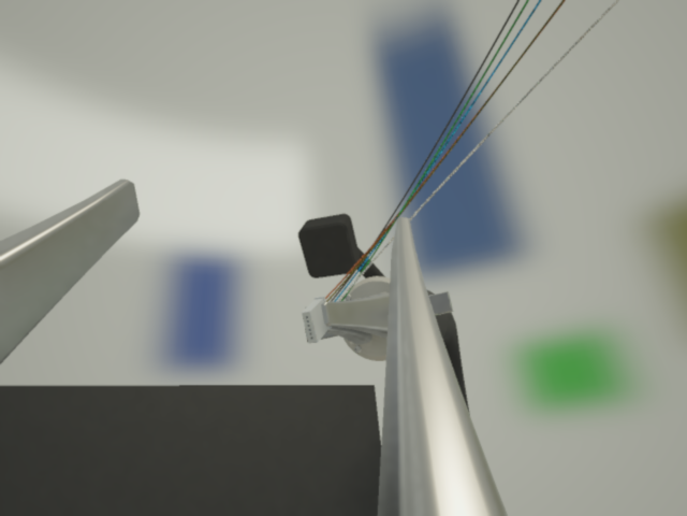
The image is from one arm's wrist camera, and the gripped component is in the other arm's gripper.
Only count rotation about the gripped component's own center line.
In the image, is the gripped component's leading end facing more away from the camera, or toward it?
Toward
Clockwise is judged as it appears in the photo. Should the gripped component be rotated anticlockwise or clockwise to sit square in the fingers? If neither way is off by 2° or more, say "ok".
Anticlockwise
